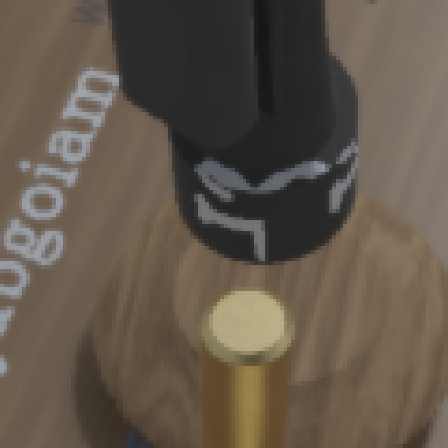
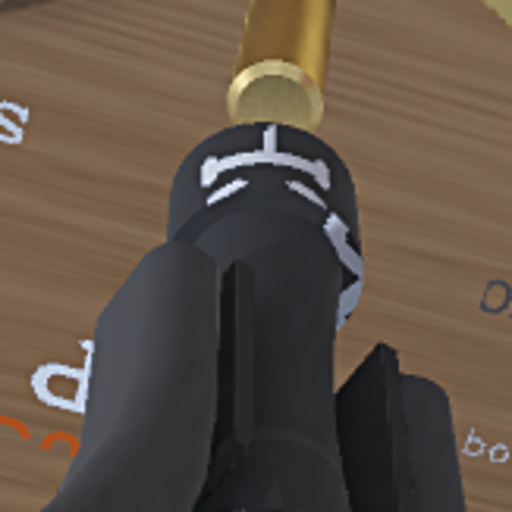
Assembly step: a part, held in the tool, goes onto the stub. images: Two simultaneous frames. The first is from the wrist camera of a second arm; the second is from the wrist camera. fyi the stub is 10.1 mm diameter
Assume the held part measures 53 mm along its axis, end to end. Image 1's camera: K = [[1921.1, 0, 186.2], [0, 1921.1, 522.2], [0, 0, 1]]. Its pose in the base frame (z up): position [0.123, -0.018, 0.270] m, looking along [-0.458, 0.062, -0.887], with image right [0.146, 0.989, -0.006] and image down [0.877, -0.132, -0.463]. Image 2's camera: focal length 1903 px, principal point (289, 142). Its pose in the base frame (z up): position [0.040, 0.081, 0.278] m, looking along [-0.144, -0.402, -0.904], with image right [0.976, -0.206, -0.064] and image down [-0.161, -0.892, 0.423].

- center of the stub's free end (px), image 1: (247, 321)
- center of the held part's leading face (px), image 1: (265, 187)
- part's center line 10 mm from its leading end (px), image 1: (262, 127)
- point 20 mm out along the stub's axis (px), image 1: (252, 207)
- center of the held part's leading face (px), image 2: (262, 203)
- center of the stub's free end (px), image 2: (274, 109)
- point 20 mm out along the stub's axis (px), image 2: (259, 194)
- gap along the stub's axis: 24.1 mm
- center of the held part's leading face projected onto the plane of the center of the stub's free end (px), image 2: (280, 98)
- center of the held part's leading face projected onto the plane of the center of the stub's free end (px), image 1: (258, 327)
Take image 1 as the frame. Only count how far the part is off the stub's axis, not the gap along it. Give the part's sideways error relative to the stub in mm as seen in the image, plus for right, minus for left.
+1.2 mm
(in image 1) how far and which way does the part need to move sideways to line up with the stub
1.2 mm left
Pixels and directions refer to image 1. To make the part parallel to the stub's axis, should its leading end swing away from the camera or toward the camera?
toward
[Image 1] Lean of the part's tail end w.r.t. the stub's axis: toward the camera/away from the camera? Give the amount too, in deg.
toward, 4.7°
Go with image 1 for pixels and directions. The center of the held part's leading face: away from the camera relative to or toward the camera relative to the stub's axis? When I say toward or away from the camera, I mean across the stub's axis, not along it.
toward
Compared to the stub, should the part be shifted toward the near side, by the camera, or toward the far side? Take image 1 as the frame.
Toward the far side, 0.7 mm.
